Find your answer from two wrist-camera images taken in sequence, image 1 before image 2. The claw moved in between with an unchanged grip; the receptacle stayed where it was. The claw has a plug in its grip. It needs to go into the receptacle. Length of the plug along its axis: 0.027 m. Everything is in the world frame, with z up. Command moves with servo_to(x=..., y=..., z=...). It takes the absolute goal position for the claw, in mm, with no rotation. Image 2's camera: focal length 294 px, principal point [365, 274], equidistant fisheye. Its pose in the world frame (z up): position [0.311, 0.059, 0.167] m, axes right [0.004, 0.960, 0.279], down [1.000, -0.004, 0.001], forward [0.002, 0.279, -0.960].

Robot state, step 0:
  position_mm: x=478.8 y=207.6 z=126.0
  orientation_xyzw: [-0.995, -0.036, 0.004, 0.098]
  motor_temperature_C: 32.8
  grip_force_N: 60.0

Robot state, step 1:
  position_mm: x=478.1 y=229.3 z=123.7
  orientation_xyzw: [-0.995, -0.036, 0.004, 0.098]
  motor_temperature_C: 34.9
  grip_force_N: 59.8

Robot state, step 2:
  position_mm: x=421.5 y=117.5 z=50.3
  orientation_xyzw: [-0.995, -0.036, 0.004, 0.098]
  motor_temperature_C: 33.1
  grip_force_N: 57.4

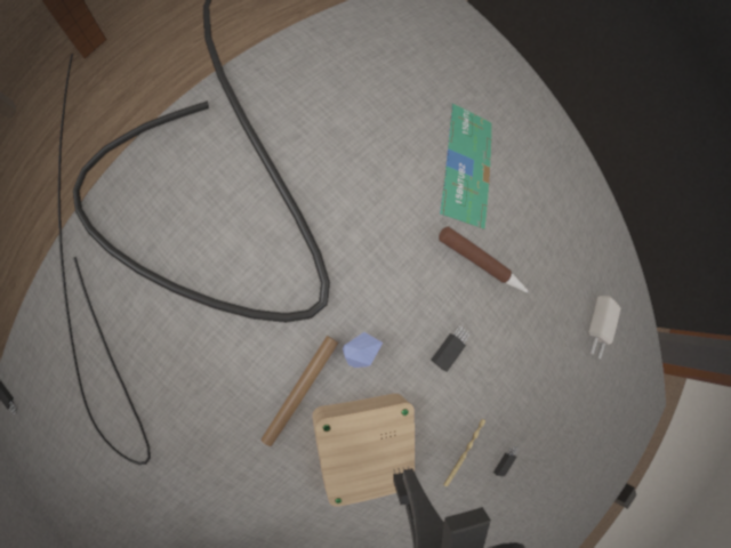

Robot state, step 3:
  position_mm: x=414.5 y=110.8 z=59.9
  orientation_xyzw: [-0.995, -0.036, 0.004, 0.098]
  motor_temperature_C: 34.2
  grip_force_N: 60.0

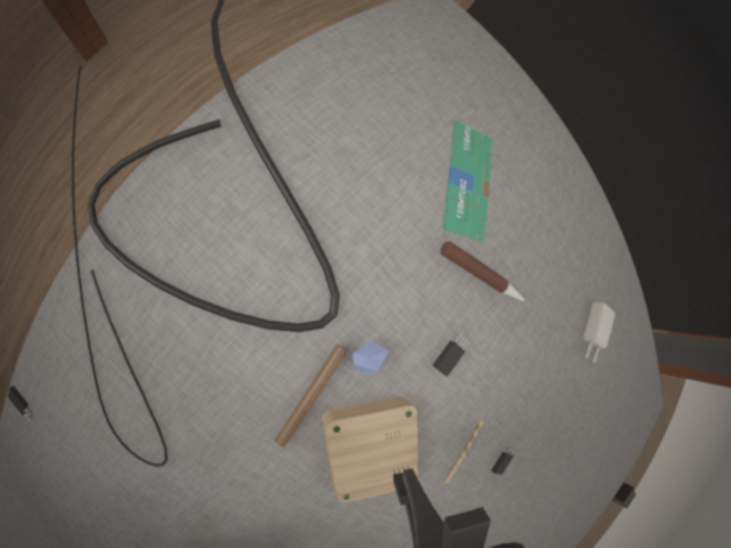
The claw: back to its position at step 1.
servo_to(x=478.1, y=229.3, z=123.7)
